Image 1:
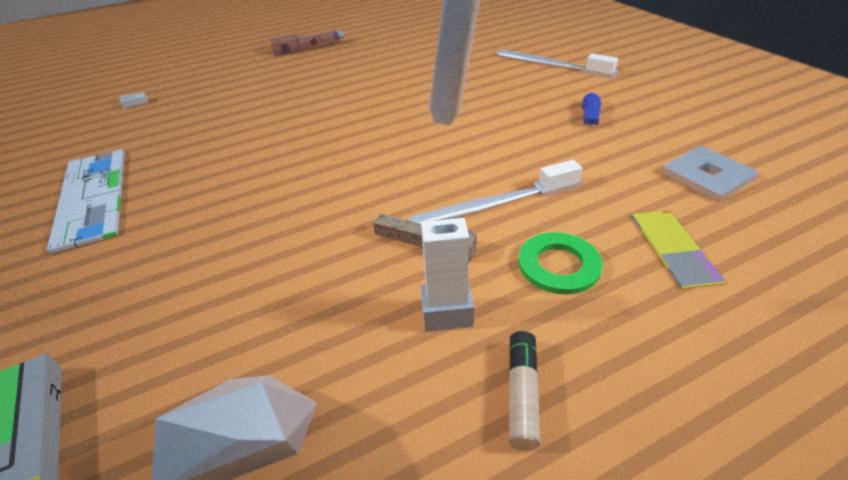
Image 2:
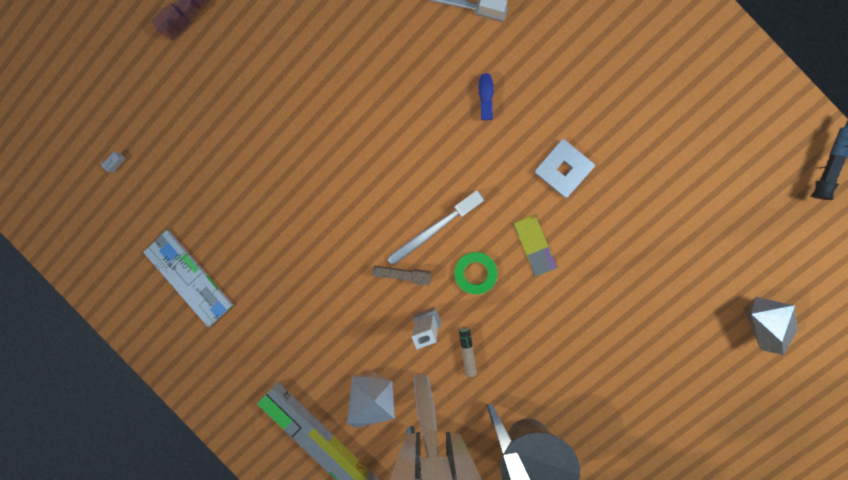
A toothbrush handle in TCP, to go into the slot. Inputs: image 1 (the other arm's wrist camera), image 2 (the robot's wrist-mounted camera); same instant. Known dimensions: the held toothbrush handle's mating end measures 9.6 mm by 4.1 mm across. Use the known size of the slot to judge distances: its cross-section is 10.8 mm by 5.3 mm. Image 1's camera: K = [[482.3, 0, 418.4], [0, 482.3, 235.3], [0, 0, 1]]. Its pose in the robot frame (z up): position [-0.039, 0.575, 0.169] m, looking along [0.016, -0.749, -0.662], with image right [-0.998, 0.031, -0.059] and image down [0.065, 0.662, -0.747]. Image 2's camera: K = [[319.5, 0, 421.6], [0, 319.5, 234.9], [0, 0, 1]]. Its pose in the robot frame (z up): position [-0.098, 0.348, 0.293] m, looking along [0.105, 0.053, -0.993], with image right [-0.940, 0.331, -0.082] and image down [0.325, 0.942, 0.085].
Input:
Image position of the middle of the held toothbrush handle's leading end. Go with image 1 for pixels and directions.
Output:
(442, 122)
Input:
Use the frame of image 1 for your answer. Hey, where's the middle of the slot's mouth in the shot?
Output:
(444, 228)
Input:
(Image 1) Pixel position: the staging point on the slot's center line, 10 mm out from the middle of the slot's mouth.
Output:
(443, 207)
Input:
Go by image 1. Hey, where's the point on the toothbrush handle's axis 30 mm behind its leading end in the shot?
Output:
(458, 18)
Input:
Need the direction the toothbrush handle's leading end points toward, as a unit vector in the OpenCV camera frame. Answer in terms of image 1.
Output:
[-0.11, 0.77, 0.63]
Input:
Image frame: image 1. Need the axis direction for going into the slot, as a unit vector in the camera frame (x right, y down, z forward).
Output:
[0.06, 0.75, 0.66]
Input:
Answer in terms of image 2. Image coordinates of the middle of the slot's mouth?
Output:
(423, 339)
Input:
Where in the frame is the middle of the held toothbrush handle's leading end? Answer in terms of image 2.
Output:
(420, 375)
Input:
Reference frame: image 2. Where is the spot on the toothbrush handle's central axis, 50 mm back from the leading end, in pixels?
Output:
(427, 420)
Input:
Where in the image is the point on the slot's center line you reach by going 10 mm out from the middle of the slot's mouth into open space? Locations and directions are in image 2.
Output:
(422, 345)
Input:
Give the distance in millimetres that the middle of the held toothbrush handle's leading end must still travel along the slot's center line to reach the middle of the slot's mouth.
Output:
46.5 mm
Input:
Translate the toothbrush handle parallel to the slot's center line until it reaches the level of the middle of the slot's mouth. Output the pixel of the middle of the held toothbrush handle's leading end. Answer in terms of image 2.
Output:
(425, 345)
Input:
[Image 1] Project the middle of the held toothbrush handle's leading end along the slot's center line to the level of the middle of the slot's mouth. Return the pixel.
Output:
(445, 237)
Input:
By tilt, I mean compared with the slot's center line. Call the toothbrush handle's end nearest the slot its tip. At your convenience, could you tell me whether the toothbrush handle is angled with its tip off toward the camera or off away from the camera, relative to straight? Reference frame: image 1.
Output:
Toward
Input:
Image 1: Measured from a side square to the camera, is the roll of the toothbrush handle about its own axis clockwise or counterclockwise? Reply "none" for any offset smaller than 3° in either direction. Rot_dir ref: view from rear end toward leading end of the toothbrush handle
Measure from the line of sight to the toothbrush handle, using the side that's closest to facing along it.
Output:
Clockwise
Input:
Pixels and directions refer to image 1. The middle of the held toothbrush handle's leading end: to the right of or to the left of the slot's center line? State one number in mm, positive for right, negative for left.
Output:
0.5
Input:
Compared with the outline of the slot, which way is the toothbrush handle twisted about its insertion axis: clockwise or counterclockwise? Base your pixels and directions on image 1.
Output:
It's twisted clockwise.
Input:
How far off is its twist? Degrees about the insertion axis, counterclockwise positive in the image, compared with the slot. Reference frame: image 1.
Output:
-22
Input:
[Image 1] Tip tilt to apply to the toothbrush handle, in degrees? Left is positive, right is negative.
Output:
-10°
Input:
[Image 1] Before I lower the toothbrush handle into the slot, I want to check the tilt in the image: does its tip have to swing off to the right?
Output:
Yes
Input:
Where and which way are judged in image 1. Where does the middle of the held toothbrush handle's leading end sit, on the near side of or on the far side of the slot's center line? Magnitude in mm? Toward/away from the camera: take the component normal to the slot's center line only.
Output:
Near side, 4.5 mm
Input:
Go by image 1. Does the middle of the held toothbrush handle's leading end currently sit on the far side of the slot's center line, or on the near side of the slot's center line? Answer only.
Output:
Near side
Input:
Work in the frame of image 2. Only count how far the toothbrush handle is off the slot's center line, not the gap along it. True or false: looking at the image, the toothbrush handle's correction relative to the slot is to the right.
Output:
False
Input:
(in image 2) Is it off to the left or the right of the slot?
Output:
right
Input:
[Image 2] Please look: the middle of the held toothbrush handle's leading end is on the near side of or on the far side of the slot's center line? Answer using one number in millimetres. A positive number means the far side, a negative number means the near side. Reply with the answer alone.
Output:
3.9
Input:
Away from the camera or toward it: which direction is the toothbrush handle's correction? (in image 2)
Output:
Toward the camera.
